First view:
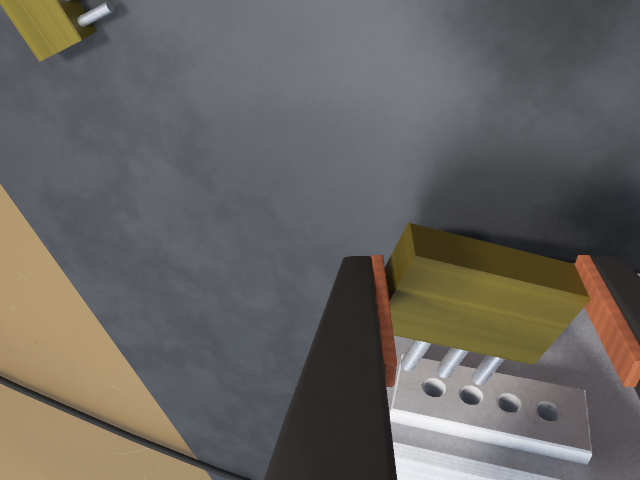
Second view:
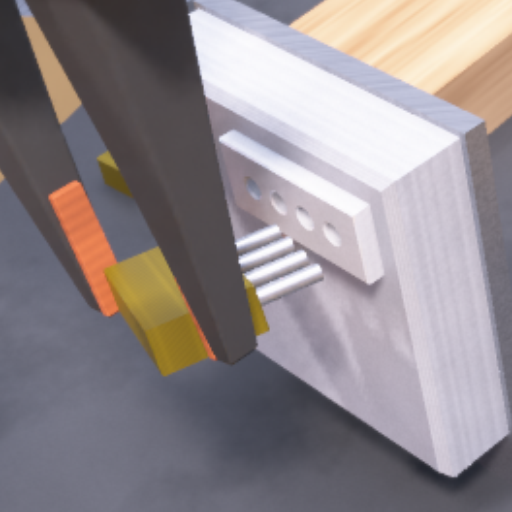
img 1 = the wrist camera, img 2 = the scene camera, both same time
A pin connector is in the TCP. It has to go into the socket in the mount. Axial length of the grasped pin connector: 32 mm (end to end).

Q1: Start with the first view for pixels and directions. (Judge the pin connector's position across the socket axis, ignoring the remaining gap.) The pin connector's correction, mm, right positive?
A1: 14 mm
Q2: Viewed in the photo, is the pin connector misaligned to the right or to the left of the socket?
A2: Left
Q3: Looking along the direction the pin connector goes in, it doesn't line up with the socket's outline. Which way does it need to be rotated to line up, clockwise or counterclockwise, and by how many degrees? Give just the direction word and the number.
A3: clockwise 15
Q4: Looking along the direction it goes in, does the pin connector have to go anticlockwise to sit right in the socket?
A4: No
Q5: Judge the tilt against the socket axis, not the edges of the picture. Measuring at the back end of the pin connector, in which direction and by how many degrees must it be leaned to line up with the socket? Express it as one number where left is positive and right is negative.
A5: +17°
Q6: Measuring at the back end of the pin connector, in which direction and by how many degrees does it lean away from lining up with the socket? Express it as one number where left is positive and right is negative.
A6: -17°
